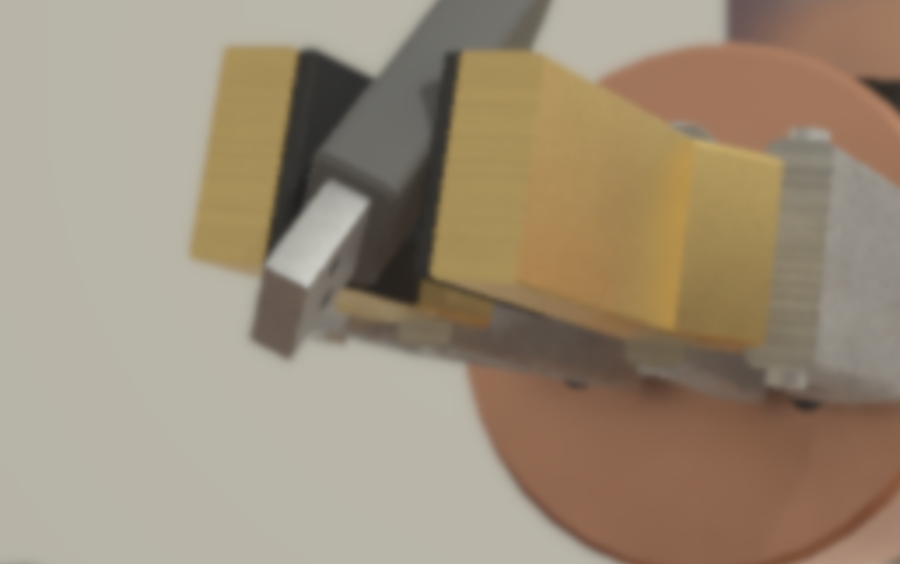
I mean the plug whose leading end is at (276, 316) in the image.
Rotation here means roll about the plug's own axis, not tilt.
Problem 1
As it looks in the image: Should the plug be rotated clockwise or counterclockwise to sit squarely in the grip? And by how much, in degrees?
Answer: counterclockwise, 30 deg
